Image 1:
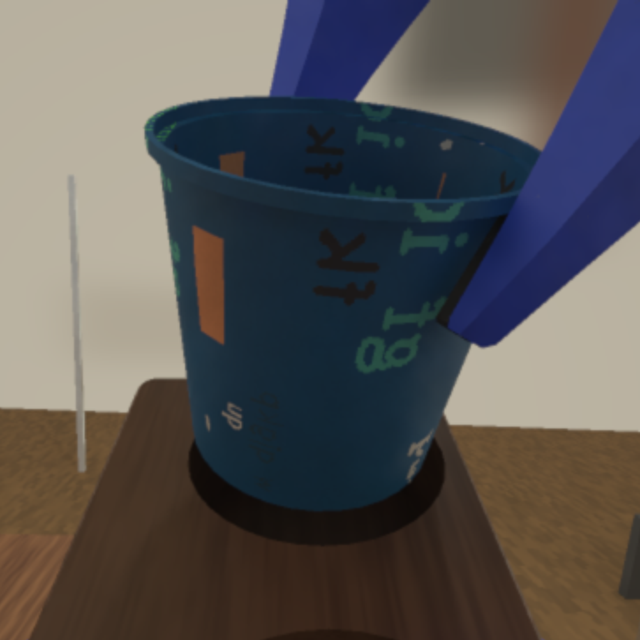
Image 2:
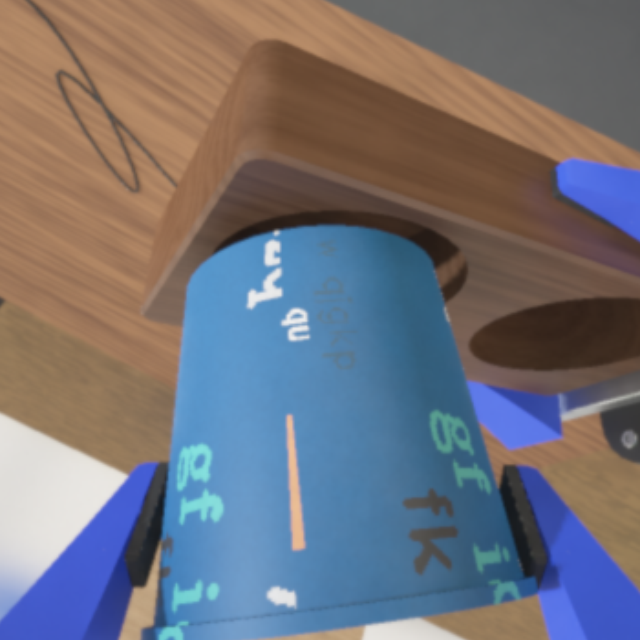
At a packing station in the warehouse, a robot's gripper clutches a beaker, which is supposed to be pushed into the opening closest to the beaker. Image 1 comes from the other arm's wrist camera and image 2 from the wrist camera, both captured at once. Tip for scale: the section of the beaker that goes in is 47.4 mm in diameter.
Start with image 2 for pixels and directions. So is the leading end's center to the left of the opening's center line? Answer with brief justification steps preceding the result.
Leading end at (313,292), opening at (338,280)
Gap along the axis ≈ 3.6 mm
Pushed straight in, it lands at (314,276)
Its miss has a component of 24.8 px to the left
Scale that way ≈ 5.04 px/mm
Offset = 24.8 / 5.04 = 4.9 mm
=> yes
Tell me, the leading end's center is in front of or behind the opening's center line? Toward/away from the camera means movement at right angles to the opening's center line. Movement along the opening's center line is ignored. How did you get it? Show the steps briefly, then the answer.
Image 2: leading end at (313,292), opening at (338,280)
Image 1: leading end at (310,423), opening at (315,451)
Let g be the gap along the axis, d the offset away from image 2's camera, and s the offset to the right in image 2
s ≈ -4.9 mm
In image 2 it looks 2.5 mm out along the axis: 0.9 g + 0.44 d + 0.01 s = 2.5
In image 1 it looks -1.3 mm across the axis (right is positive): -0.86 d + 0.51 s = -1.3
Solving: g = 3.5 mm, d = -1.4 mm
=> in front
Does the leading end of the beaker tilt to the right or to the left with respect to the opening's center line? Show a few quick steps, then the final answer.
Leading end at (313,292)
50 mm back along its center line: (341,588)
If it were straight, that would be at (302,590)
The difference has a component of 38.6 px to the right
At about 6.59 px/mm, that's 38.6 / 6.59 = 5.9 mm
Its rear end leans asin(5.9 / 50) = 7° that way, so its leading end points to the left
=> left
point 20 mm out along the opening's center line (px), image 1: (318,363)
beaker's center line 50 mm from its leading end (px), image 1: (344,162)
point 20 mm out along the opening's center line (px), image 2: (337,378)
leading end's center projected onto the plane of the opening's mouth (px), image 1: (309,437)
